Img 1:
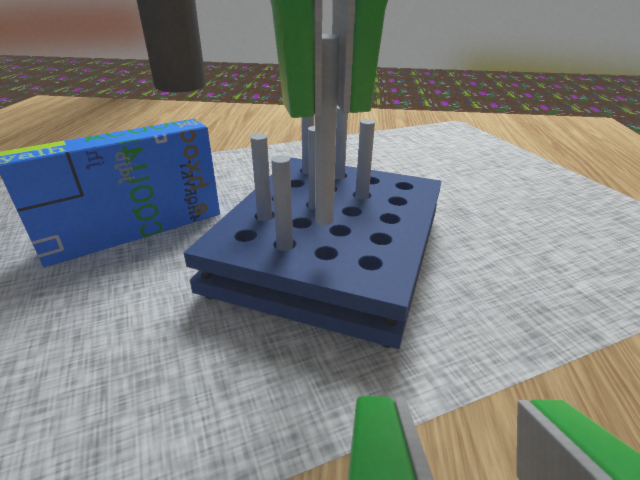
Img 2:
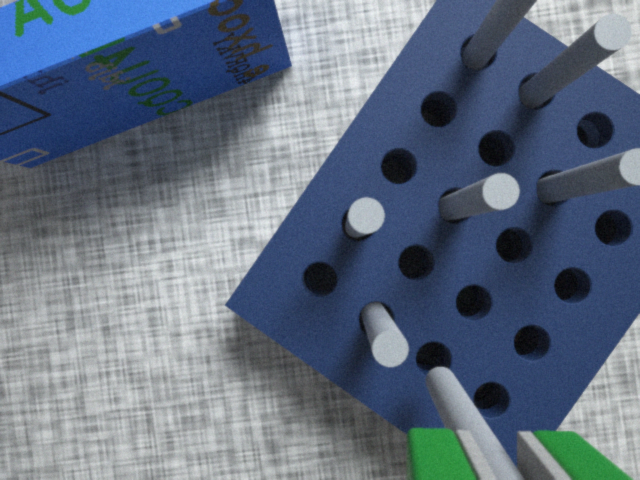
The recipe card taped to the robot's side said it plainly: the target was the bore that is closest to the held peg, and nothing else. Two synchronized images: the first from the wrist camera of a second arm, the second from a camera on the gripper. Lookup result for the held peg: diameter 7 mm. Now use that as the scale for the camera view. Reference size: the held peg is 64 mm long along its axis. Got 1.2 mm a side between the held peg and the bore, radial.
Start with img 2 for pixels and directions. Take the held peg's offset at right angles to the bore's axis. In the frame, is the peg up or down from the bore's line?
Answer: It's down from the line in the frame.
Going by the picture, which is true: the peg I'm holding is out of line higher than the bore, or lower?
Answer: lower
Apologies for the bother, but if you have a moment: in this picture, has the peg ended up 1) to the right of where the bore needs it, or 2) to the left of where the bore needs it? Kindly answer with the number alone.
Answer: 2
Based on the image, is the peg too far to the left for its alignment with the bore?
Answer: Yes
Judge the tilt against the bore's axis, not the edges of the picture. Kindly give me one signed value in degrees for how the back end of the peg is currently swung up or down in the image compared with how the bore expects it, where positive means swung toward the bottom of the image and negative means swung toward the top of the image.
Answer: +3°
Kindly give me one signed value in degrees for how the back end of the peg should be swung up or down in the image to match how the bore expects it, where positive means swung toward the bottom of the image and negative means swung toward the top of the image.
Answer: -3°
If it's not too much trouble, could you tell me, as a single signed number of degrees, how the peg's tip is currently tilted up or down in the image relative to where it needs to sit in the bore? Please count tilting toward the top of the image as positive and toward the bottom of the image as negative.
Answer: +3°
